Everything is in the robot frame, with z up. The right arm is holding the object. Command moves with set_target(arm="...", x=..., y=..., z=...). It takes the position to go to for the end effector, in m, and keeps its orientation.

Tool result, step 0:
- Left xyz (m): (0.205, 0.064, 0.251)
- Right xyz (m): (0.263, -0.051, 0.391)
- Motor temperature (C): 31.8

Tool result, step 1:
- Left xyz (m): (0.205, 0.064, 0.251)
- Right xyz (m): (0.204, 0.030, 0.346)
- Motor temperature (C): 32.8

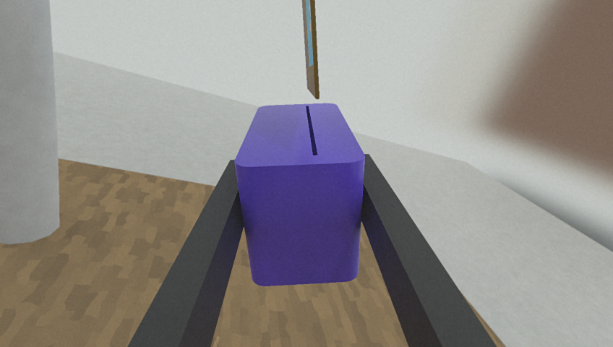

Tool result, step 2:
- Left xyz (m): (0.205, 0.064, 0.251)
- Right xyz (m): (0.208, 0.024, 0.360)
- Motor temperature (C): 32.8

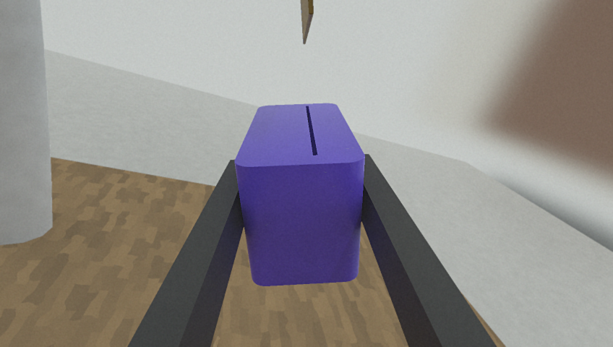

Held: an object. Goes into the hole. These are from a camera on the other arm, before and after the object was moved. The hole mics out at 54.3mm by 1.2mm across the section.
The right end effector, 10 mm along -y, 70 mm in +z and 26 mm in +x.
set_target(arm="right", x=0.234, y=0.014, z=0.430)
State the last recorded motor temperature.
32.8 C
